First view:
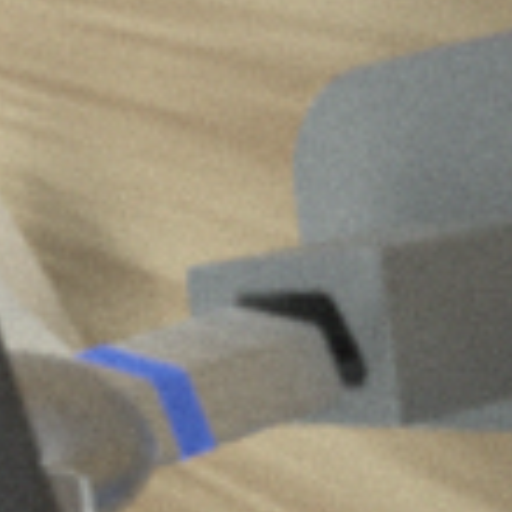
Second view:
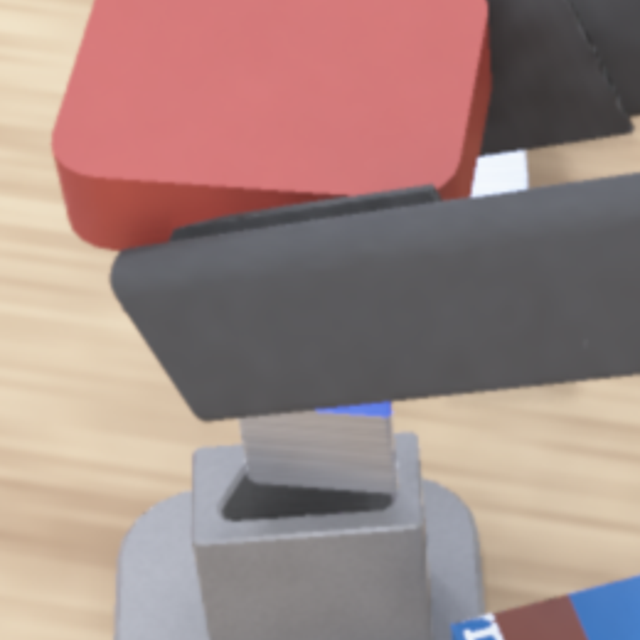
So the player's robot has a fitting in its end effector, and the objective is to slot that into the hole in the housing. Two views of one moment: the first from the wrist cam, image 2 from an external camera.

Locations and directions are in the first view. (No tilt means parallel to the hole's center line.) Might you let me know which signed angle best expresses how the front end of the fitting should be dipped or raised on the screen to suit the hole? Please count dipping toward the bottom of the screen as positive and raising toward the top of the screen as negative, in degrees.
+5.2°
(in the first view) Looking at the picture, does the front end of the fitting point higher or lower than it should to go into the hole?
higher
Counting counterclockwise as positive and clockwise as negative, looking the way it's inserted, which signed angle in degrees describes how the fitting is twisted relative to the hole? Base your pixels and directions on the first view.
-11.2°
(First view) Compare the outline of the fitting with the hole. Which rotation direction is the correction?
Counterclockwise
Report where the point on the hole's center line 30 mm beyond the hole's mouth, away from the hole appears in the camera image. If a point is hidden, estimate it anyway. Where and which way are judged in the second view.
(284, 313)
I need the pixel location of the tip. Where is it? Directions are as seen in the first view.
(276, 348)
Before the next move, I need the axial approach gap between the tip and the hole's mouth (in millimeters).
3.2 mm
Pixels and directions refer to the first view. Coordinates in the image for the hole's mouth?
(282, 342)
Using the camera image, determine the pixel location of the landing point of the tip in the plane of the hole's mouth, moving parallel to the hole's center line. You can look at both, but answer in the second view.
(330, 484)
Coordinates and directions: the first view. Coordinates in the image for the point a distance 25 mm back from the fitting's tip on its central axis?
(61, 421)
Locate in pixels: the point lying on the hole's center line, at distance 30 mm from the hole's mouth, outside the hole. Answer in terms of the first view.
(23, 398)
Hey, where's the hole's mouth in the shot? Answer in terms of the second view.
(306, 485)
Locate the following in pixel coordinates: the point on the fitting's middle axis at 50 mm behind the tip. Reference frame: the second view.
(290, 192)
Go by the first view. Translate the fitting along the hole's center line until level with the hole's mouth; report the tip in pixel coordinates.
(302, 343)
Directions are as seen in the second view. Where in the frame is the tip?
(328, 467)
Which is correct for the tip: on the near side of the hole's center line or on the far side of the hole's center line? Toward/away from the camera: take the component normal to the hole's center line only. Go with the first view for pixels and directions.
Near side
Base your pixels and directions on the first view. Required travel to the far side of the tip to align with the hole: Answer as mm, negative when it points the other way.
2.9
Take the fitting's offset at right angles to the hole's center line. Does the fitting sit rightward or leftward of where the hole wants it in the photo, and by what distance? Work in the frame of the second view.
Rightward, 2.9 mm
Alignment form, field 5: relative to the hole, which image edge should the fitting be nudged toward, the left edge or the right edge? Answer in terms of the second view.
Left edge
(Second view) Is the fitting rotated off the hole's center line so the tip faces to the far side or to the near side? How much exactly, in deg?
Far side, 5.3 degrees
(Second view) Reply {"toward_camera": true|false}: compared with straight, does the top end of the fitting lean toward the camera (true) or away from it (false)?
{"toward_camera": true}
